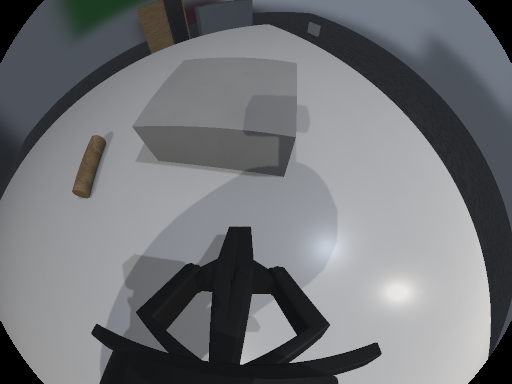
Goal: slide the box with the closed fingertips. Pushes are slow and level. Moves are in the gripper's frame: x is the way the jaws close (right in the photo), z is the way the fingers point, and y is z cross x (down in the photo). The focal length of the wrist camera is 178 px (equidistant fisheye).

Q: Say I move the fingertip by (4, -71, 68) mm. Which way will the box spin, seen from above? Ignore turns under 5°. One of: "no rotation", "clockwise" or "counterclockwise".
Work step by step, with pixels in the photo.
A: The push goes from (240, 233) to (249, 123).
In the photo, it goes mostly up.
The center of mass is at (225, 105).
The push's line passes right of the center of mass.
Pushing up, right of the center of mass, turns it counterclockwise.
Answer: counterclockwise

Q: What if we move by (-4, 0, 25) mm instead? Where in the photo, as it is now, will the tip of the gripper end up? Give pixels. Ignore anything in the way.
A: (238, 215)

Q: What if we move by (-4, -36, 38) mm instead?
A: (237, 167)

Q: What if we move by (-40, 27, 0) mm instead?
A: (191, 259)

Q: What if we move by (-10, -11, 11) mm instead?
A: (227, 211)

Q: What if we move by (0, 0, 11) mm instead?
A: (241, 225)

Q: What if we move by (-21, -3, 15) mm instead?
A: (213, 218)

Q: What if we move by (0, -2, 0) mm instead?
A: (240, 231)
